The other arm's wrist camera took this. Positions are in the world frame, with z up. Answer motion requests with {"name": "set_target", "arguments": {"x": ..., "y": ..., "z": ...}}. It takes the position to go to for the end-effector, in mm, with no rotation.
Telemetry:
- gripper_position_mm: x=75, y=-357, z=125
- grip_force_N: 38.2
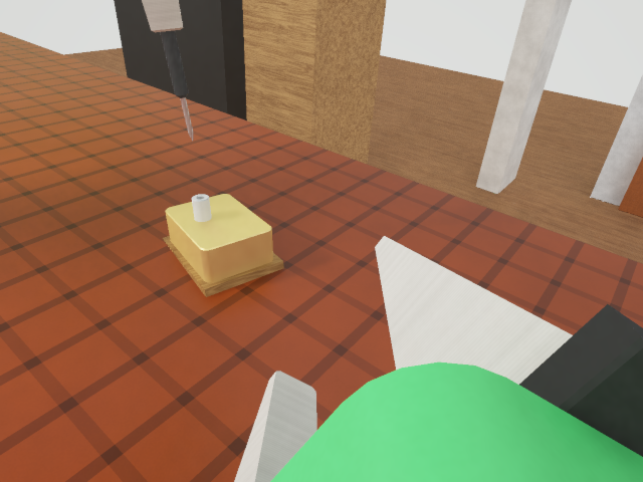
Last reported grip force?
38.2 N
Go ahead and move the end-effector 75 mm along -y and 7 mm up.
{"name": "set_target", "arguments": {"x": 75, "y": -432, "z": 132}}
